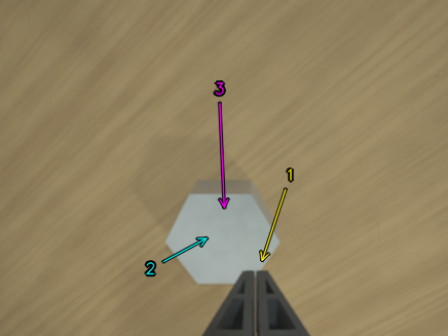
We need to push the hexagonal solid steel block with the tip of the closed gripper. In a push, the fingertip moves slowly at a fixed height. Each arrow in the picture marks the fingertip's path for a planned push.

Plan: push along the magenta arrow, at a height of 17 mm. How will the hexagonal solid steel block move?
It slides along with almost no turn.
